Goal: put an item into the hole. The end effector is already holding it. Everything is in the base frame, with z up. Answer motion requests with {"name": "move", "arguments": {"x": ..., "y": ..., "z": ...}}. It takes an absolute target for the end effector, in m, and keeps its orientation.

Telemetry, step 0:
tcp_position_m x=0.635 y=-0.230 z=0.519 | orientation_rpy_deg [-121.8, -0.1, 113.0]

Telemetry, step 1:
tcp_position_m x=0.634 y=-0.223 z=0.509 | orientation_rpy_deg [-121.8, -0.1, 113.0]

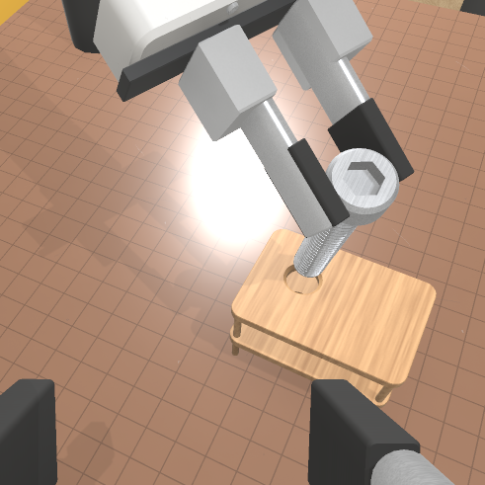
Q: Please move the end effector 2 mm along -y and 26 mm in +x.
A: {"name": "move", "arguments": {"x": 0.660, "y": -0.225, "z": 0.509}}
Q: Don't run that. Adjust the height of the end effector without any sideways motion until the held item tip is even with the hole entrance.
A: {"name": "move", "arguments": {"x": 0.634, "y": -0.223, "z": 0.497}}
